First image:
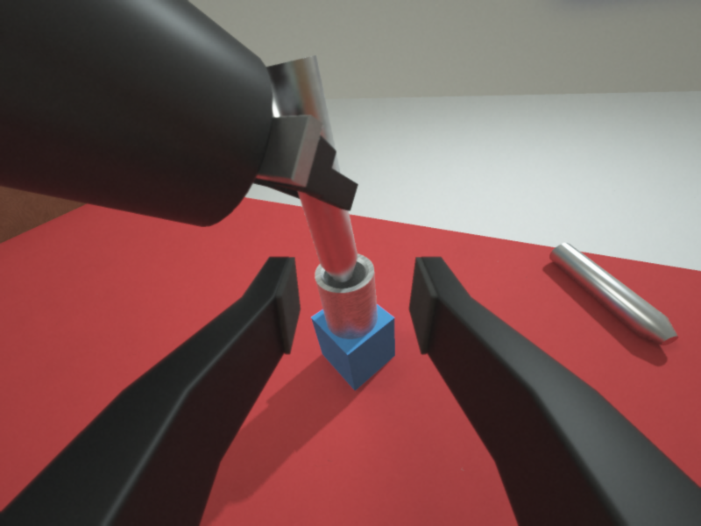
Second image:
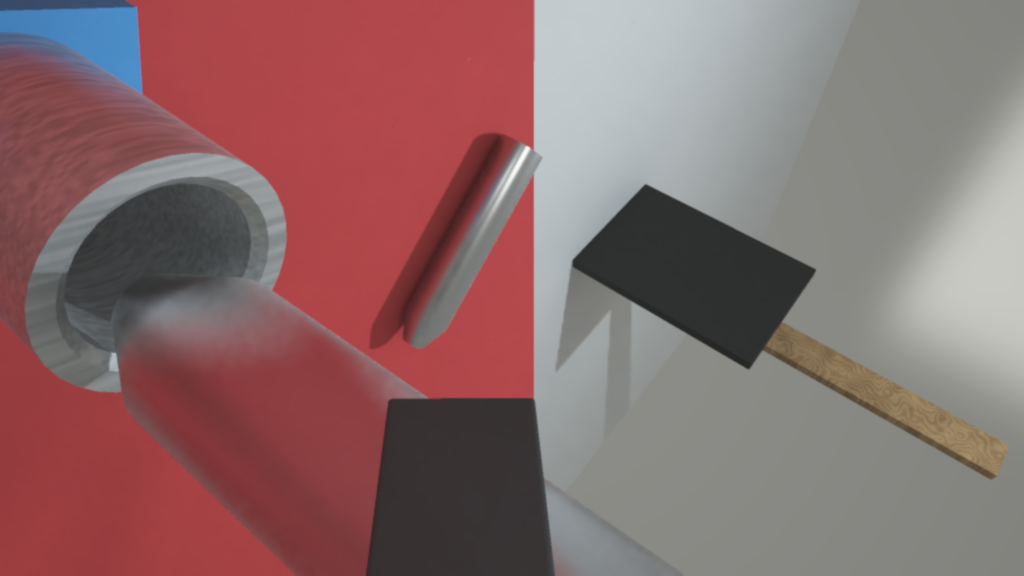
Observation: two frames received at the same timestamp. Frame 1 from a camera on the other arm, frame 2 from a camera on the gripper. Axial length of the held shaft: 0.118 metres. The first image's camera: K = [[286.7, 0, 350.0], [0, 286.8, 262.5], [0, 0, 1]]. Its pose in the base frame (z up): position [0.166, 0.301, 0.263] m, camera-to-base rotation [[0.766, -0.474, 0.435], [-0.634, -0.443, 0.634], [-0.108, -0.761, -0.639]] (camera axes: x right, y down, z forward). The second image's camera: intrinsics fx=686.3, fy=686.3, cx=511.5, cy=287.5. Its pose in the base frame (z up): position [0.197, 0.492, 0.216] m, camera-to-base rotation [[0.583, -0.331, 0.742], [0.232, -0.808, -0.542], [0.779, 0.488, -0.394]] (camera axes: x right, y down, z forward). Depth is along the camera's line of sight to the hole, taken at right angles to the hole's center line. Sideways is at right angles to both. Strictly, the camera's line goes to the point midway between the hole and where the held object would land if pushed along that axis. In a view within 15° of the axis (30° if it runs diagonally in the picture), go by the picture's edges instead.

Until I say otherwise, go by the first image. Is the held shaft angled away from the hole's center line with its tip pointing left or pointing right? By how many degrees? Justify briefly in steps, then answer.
Tip at (343, 276)
50 mm back along its center line: (325, 208)
If it were straight, that would be at (331, 209)
The difference has a component of 5.9 px left
At about 1.8 px/mm, that's 5.9 / 1.8 = 3.3 mm
Its rear end leans asin(3.3 / 50) = 4° that way, so its tip points right
=> right, 4 degrees
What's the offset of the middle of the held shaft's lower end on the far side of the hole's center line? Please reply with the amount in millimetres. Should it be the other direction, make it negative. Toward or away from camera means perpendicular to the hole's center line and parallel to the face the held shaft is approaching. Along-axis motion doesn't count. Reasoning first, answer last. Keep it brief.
The first image: tip at (343, 276), hole at (344, 271)
The second image: tip at (153, 310), hole at (175, 278)
Let g be the gap along the axis, d the offset away from the first image's camera, and s the offset to the right in the first image
s ≈ -1.3 mm
In the first image it looks -3.1 mm out along the axis: 0.75 g + 0.66 d = -3.1
In the second image it looks 5.5 mm across the axis (down is positive): -0.93 d - 0.38 s = 5.5
Solving: g = 0.6 mm, d = -5.4 mm
=> -5.4
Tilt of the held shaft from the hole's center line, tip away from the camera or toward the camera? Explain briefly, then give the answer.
If it were straight, the held shaft would be seen about 48° from end-on
It's seen about 51° from end-on
Its rear end leans 51 - 48 = 3° away from the camera, so its tip points toward the camera
=> toward
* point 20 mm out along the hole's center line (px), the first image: (340, 247)
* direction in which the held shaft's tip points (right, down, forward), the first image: [0.18, 0.78, 0.59]
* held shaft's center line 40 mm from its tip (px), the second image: (330, 453)
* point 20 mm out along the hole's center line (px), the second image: (259, 347)
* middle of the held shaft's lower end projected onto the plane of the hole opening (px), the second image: (151, 307)
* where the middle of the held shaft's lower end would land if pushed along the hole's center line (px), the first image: (343, 276)
